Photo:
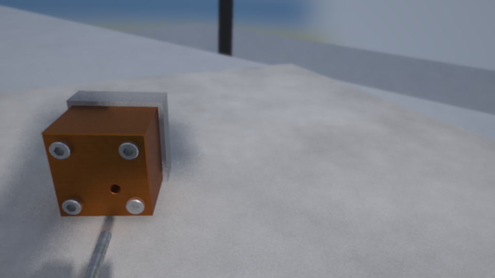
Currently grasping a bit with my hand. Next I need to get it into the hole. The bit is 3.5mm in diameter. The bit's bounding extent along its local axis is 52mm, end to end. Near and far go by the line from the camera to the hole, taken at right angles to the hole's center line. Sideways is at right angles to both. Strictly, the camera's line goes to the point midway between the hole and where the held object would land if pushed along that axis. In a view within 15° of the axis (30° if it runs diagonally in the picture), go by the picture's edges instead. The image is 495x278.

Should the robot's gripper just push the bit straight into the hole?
No. Tilt the bit's back end 3° to the left and 6° toward the viewer, pivoting on its leading end. Move the bit 3.4 mm to the left and 1.9 mm toward the viewer. Then guide it straight in.

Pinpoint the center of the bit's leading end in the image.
(106, 233)

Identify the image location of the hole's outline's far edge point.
(113, 193)

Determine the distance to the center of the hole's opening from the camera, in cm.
13.2 cm

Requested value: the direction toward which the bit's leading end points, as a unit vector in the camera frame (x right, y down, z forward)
[-0.07, -0.53, 0.84]

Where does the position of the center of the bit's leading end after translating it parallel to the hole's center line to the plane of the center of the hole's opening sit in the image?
(122, 196)
